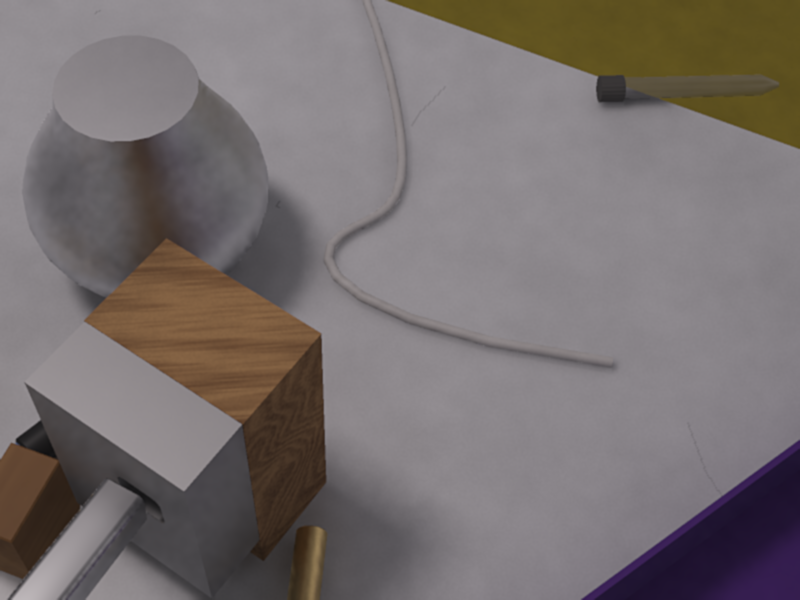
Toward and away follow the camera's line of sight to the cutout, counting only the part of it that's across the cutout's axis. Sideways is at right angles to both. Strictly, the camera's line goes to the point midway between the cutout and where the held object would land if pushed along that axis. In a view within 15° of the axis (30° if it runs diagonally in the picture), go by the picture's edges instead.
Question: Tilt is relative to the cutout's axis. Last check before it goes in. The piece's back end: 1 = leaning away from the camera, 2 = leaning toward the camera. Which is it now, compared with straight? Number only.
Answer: 2
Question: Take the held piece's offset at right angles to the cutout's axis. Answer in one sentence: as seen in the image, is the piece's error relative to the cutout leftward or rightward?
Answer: Its error is leftward.
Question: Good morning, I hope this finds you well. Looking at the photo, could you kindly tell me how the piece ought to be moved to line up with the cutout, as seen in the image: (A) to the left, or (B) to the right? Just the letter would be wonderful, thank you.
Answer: B
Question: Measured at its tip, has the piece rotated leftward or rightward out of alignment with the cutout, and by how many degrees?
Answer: Leftward, 3°
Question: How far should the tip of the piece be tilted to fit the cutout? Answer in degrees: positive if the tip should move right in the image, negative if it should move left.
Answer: +3°
